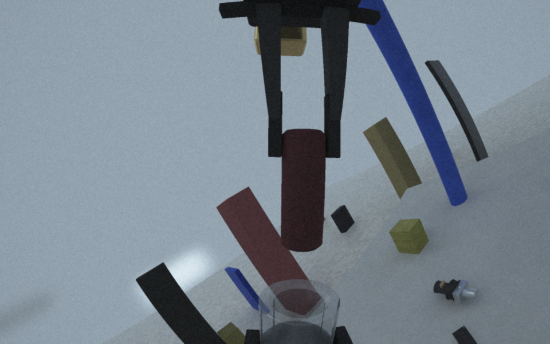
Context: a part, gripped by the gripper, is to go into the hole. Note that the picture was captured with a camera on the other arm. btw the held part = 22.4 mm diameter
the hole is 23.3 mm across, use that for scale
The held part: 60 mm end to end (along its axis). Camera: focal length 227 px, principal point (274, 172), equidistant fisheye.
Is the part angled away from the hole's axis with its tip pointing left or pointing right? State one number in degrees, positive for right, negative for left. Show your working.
Tip at (301, 245)
50 mm back along its center line: (303, 151)
If it were straight, that would be at (303, 151)
The difference has a component of 0.1 px left
At about 1.97 px/mm, that's 0.1 / 1.97 = 0.1 mm
Its rear end leans asin(0.1 / 50) = 0° that way
Answer: 0

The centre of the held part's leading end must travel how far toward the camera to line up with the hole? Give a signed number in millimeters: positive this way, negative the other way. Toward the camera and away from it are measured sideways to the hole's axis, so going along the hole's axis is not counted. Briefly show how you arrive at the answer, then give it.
Tip at (301, 245), hole at (299, 298)
Gap along the axis ≈ 14.6 mm
Pushed straight in, it lands at (300, 269)
Its miss has a component of 29.2 px away from the camera
Scale that way ≈ 1.01 px/mm
Offset = 29.2 / 1.01 = 28.9 mm
Answer: 28.9
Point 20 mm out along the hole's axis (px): (301, 259)
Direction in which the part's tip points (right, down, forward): [-0.01, 1.00, 0.05]
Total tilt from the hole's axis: 1°
